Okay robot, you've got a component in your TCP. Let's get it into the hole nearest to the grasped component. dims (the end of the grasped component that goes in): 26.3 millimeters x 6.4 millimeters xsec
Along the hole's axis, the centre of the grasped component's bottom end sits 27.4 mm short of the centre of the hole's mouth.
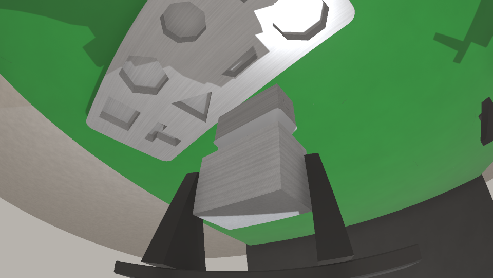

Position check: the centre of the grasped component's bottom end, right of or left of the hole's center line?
Right
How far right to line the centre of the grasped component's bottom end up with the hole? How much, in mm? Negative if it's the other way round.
-6.0
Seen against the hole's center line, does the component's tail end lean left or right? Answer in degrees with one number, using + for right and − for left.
-6
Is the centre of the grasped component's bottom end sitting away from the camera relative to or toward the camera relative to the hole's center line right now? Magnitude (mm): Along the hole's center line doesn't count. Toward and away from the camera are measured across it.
Away, 7.0 mm
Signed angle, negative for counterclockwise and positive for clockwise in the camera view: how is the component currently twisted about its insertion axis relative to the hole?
6°
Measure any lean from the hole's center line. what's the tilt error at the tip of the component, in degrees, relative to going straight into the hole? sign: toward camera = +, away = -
-3°
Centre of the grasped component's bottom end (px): (254,100)
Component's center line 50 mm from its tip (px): (251,177)
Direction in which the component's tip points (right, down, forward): [0.05, -0.77, 0.64]
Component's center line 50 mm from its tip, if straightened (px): (263,179)
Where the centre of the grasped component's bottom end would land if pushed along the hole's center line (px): (251,72)
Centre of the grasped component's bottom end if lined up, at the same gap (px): (243,92)
